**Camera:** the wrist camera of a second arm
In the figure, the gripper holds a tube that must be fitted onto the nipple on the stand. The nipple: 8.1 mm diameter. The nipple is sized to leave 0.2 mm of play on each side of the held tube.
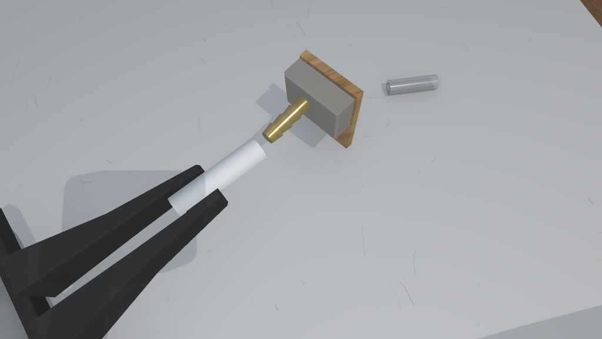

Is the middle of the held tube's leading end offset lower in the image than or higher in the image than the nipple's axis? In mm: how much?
Lower, 1 mm
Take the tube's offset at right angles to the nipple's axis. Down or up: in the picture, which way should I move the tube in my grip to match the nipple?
up
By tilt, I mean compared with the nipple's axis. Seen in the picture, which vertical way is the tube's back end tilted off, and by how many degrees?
Up, 7.3°
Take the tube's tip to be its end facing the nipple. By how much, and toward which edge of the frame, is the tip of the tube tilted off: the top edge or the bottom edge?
7.3° toward the bottom edge
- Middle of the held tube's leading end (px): (259, 147)
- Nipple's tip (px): (267, 138)
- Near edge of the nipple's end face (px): (268, 136)
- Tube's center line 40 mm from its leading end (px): (186, 201)
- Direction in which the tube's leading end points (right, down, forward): [0.77, -0.60, 0.21]
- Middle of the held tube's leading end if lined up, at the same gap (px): (260, 145)
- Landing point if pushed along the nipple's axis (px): (266, 140)
